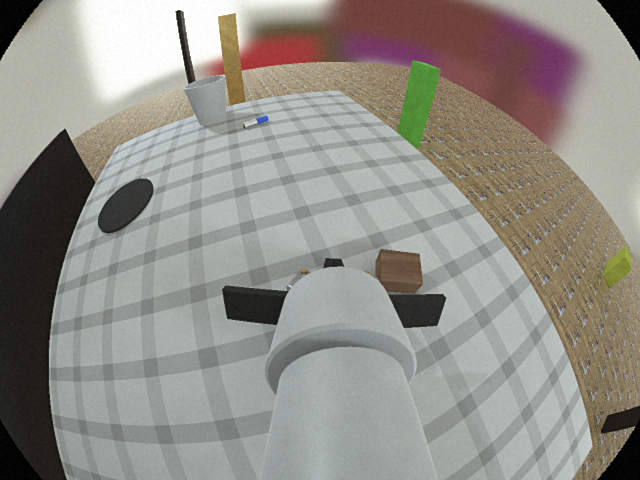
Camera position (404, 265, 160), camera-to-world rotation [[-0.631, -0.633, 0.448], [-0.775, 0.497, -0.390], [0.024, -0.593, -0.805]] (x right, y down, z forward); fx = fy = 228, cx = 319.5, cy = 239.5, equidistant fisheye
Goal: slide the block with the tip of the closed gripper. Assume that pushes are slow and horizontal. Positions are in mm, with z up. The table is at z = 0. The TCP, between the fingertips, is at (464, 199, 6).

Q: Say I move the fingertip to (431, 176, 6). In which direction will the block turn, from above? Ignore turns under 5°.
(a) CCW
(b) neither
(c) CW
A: a

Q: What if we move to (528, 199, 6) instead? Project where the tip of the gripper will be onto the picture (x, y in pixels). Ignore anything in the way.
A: (286, 217)

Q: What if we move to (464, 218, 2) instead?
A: (313, 282)

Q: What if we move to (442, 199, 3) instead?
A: (351, 286)

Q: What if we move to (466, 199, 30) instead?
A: (333, 246)
